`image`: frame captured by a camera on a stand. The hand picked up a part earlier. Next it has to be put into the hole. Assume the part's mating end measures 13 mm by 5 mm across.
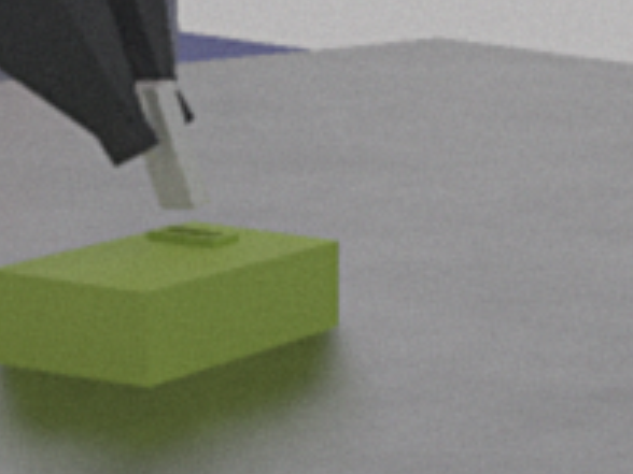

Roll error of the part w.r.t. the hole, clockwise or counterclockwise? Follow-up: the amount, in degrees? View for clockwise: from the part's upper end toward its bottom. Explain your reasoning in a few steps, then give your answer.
Across its bottom, its midline runs from [176, 207] to [194, 200]
Matched to the hole, that would run from [179, 207] to [191, 200]
So it's rolled about 17° clockwise
Final answer: clockwise, 17°
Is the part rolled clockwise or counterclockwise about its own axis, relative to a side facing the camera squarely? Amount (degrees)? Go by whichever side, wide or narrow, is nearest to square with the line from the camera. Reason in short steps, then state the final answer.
Across its bottom, its midline runs from [176, 207] to [194, 200]
Square to the camera, that would run from [174, 207] to [196, 200]
So it's rolled about 34° counterclockwise
Final answer: counterclockwise, 34°
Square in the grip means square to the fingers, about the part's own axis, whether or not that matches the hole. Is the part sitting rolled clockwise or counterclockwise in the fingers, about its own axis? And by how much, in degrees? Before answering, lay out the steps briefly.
Across its bottom, its midline runs from [176, 207] to [194, 200]
Square in the fingers, that would run from [180, 207] to [189, 200]
So it's rolled about 28° clockwise
Final answer: clockwise, 28°
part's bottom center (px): [185, 204]
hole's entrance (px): [192, 231]
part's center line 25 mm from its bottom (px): [150, 98]
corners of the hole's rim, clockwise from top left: [158, 230], [174, 226], [226, 233], [211, 237]
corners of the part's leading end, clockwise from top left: [159, 207], [176, 200], [211, 200], [194, 207]
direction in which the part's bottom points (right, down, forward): [0.21, 0.91, 0.35]
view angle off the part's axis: 79°
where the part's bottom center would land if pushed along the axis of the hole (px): [185, 228]
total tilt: 17°
